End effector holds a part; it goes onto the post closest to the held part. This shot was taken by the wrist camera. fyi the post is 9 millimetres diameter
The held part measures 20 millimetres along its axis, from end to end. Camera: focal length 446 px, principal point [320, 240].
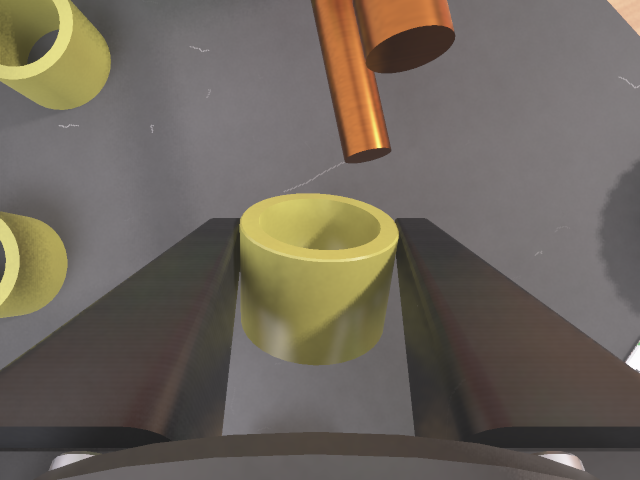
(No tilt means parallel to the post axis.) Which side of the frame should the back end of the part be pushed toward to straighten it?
Right
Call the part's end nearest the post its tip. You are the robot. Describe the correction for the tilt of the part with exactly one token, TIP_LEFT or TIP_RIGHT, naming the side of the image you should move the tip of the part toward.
TIP_LEFT
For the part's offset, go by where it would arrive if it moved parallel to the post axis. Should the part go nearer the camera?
No
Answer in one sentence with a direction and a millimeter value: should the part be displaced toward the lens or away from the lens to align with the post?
It should be displaced 6.8 mm away from the lens.
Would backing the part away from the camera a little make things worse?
No
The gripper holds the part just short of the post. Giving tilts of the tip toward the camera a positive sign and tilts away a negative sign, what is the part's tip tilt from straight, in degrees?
+31°
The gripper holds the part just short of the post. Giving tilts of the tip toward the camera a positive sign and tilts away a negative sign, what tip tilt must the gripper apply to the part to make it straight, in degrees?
-31°
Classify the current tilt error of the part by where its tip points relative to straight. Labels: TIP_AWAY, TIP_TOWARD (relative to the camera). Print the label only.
TIP_TOWARD
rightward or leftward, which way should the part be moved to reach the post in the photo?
rightward
